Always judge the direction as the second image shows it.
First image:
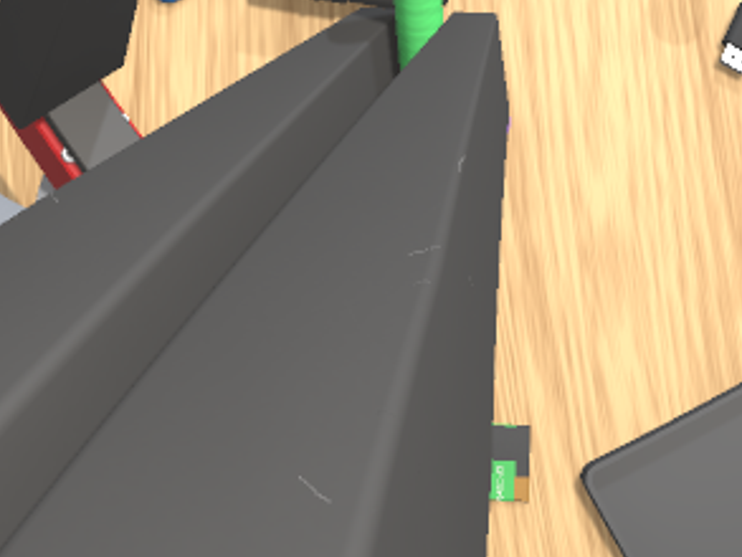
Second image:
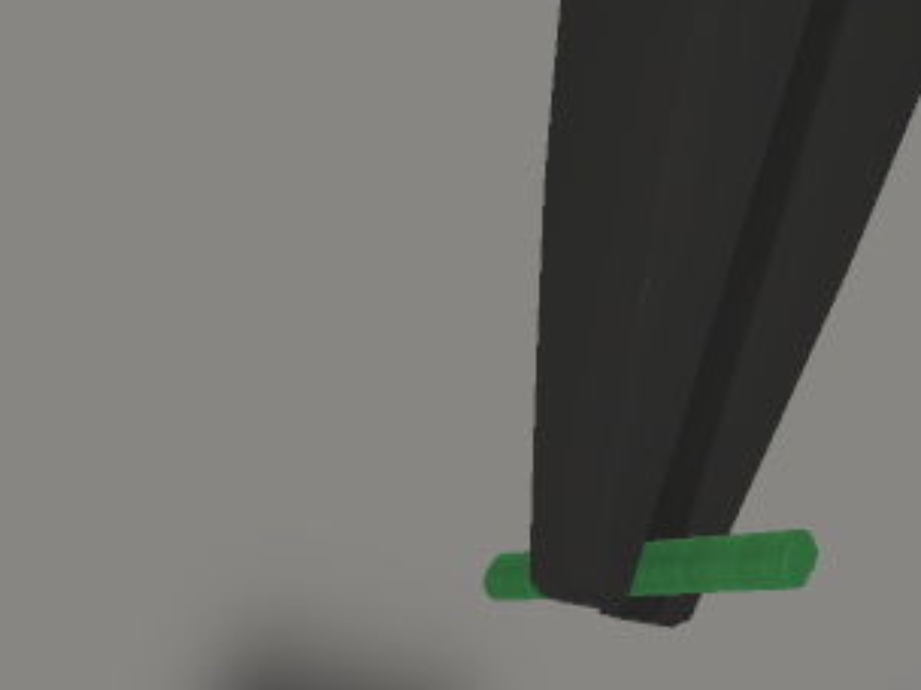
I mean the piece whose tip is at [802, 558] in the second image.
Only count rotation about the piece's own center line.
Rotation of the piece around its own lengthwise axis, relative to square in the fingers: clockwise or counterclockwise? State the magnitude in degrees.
Clockwise, 28°

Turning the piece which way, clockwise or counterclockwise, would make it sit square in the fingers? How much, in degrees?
Counterclockwise, 28°
